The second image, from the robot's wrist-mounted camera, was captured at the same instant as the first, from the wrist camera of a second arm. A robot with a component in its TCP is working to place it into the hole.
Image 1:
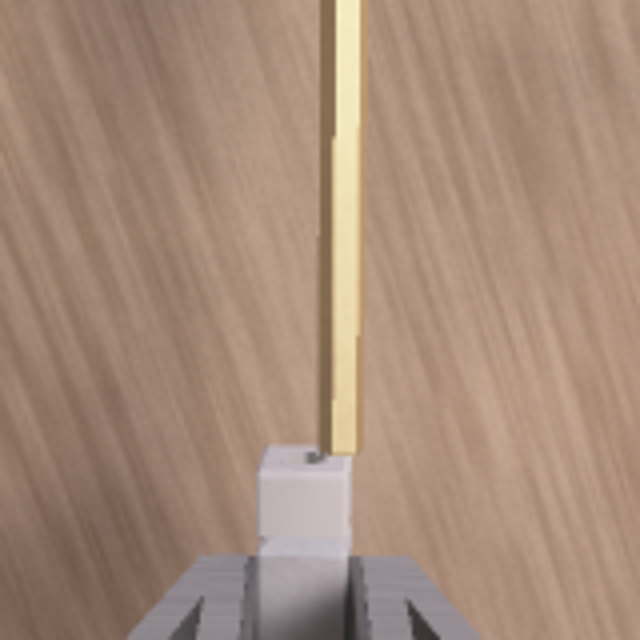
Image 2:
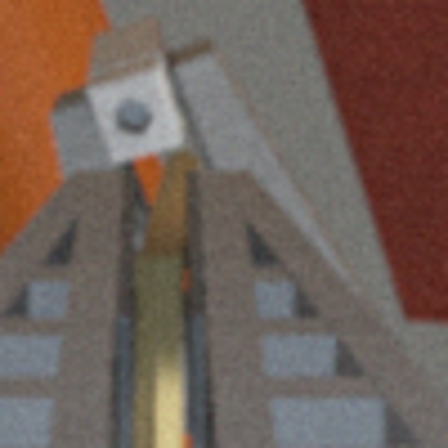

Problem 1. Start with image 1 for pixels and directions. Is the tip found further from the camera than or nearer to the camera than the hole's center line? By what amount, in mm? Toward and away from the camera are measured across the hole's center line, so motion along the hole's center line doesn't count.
Nearer, 5 mm
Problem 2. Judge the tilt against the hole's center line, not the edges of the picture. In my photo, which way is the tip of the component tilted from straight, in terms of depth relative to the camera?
Toward the camera
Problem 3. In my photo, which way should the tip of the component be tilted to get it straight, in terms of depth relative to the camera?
Away from the camera
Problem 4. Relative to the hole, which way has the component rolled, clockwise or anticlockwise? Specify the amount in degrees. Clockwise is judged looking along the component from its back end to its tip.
Hard to tell from this view: probably between 21 deg clockwise and 8 deg anticlockwise. A closer look or another angle would help.
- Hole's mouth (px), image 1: (304, 458)
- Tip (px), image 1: (340, 453)
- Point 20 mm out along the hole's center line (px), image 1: (304, 192)
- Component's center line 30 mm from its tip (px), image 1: (344, 26)
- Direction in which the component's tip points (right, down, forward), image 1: [0.00, 0.99, 0.15]
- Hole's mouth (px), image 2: (133, 117)
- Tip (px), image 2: (183, 167)
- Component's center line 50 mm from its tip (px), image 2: (157, 279)
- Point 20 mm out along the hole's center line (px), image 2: (130, 180)
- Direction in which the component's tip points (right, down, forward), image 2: [0.08, -0.11, 0.99]
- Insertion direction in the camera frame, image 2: [0.04, -0.24, 0.97]
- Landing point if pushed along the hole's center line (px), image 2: (183, 161)
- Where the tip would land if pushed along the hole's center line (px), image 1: (340, 479)
